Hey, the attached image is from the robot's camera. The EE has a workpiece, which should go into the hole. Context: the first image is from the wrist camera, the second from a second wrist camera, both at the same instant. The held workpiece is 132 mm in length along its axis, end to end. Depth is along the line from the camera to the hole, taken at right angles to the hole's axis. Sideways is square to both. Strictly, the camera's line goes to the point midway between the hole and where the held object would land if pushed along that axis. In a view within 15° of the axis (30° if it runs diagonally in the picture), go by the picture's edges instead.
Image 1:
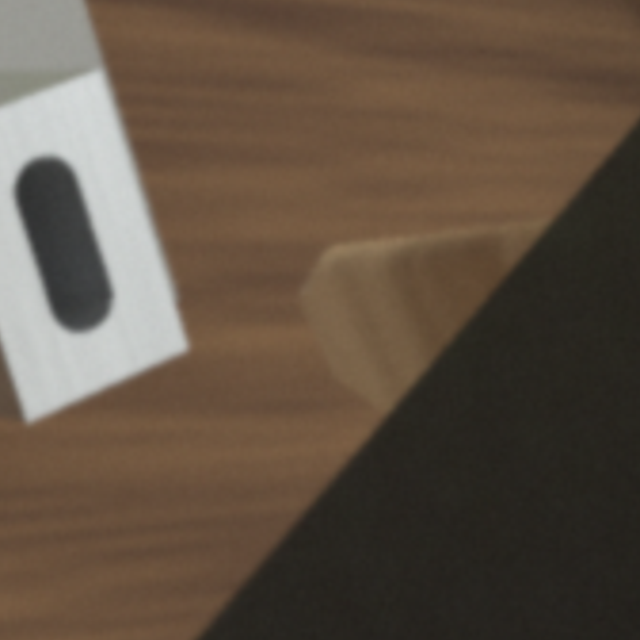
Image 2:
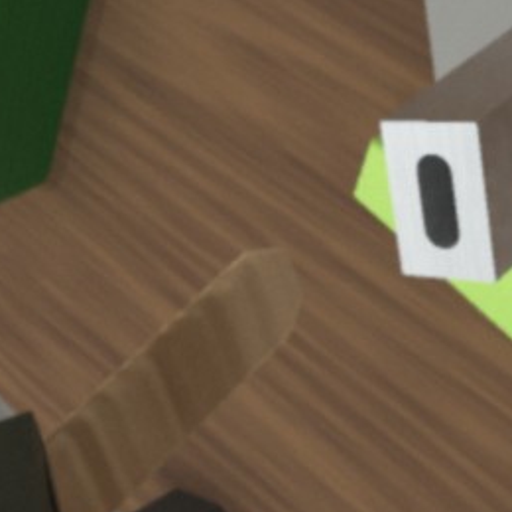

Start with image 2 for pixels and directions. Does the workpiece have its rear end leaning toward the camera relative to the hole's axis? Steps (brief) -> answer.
Leading end at [288, 273]
30 mm back along its center line: [103, 452]
If it were straight, that would be at [94, 422]
The difference has a component of 12.4 px away from the camera
At about 6.92 px/mm, that's 12.4 / 6.92 = 1.8 mm
Its rear end leans asin(1.8 / 30) = 3° that way, so its leading end points toward the camera
=> No
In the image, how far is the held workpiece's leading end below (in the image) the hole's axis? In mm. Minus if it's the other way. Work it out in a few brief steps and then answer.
Leading end at [288, 273], hole at [438, 202]
Gap along the axis ≈ 27.1 mm
Pushed straight in, it lands at [430, 165]
Its miss has a component of 34.1 px up in the image
Scale that way ≈ 9.27 px/mm
Offset = 34.1 / 9.27 = 3.7 mm
=> -3.7
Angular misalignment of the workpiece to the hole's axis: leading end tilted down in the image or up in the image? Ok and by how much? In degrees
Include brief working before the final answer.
Leading end at [288, 273]
30 mm back along its center line: [103, 452]
If it were straight, that would be at [94, 422]
The difference has a component of 29.6 px down in the image
At about 11.49 px/mm, that's 29.6 / 11.49 = 2.6 mm
Its rear end leans asin(2.6 / 30) = 5° that way, so its leading end points up in the image
=> Up, 5 degrees
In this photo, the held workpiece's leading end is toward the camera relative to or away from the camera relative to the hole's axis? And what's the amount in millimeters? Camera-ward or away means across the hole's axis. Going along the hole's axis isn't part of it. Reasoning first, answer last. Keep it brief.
Image 2: leading end at [288, 273], hole at [438, 202]
Image 1: leading end at [330, 333], hole at [64, 244]
Let g be the gap along the axis, d the offset away from image 2's camera, and s the offset downward in image 2
s ≈ -3.7 mm
In image 2 it looks 15.0 mm out along the axis: 0.62 g + 0.78 d + 0.01 s = 15.0
In image 1 it looks 3.7 mm across the axis (down is positive): -0.87 d - 0.49 s = 3.7
Solving: g = 27.0 mm, d = -2.2 mm
=> Toward, 2.2 mm
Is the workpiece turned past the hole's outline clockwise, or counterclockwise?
counterclockwise
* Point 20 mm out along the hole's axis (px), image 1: [234, 257]
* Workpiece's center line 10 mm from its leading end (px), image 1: [428, 326]
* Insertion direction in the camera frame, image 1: [-0.66, 0.00, 0.75]
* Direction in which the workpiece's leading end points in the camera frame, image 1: [-0.63, 0.10, 0.77]
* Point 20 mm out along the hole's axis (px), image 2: [337, 281]
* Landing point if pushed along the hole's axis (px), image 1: [90, 308]
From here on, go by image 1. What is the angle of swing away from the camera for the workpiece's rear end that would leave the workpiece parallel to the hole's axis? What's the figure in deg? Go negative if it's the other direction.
+3
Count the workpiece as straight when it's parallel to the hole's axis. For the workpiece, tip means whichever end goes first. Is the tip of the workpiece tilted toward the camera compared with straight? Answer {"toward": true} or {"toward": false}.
{"toward": false}
